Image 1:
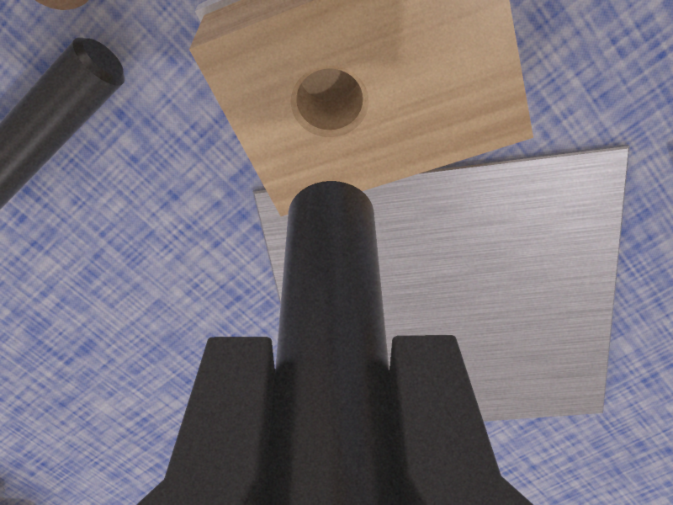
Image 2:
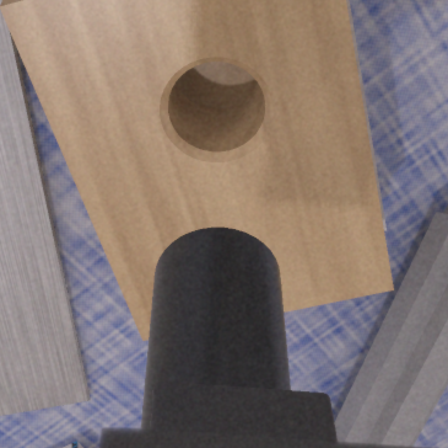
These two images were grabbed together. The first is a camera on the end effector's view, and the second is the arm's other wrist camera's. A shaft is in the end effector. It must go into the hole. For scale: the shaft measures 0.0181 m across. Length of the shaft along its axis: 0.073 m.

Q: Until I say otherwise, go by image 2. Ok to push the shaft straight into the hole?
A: Yes. It's lined up and straight, so push it straight in.
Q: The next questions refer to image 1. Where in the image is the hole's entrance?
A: (329, 102)
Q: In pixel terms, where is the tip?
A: (331, 210)
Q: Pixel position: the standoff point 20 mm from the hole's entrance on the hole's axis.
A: (330, 140)
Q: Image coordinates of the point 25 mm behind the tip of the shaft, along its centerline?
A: (331, 294)
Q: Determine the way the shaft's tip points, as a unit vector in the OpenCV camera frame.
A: [-0.01, -0.66, 0.75]
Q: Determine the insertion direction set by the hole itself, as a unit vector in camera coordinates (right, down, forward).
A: [-0.02, -0.65, 0.76]
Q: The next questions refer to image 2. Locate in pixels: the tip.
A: (217, 271)
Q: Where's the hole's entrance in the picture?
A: (216, 112)
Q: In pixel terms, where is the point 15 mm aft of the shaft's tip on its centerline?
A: (217, 339)
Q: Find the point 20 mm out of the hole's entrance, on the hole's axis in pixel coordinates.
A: (217, 167)
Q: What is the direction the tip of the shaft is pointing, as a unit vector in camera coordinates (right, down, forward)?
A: [-0.01, -0.66, 0.75]
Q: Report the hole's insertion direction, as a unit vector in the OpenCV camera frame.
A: [-0.01, -0.66, 0.75]
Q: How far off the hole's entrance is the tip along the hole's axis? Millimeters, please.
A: 49.5 mm
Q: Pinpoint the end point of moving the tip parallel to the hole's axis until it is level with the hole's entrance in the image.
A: (216, 112)
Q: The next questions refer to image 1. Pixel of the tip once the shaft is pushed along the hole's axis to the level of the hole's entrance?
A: (329, 102)
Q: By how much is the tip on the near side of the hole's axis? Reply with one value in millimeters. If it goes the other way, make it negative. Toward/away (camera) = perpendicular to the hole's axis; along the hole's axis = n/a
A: 0.0
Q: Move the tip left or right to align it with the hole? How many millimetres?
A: 0.0 mm
